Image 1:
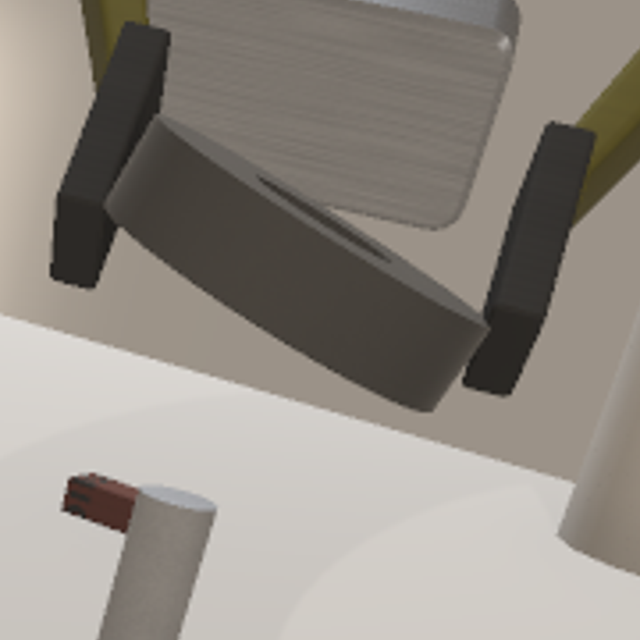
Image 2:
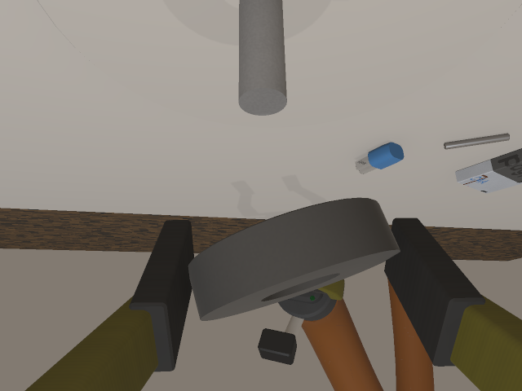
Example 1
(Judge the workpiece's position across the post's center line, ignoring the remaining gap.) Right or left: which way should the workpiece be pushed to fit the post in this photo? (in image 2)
It should be pushed to the left.
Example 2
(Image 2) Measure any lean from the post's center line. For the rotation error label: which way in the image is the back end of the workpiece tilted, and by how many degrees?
Right, 17°
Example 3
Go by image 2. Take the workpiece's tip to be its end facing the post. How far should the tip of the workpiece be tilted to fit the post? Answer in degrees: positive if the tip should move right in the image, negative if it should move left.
+17°
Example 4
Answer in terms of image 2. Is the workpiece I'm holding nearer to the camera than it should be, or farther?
It's farther than it should be.
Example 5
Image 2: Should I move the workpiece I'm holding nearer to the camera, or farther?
I should move it nearer.
